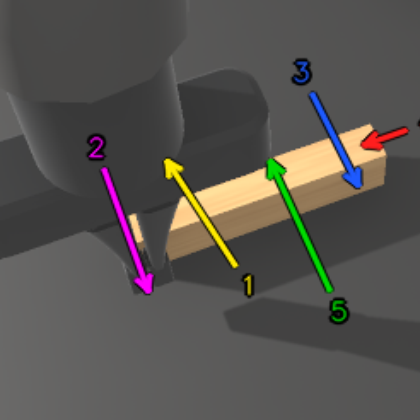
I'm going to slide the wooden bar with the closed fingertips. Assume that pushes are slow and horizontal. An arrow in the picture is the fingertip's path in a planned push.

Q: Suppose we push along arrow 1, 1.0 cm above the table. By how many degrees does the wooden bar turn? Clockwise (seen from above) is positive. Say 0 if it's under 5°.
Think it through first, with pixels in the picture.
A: The push goes from (235, 265) to (167, 161).
In the picture, it goes mostly up.
The center of mass is at (253, 197). Projected to the push's height, it's at (254, 201).
The push's line passes left of the center of mass.
Pushing up, left of the center of mass, turns it clockwise.
Answer: 41
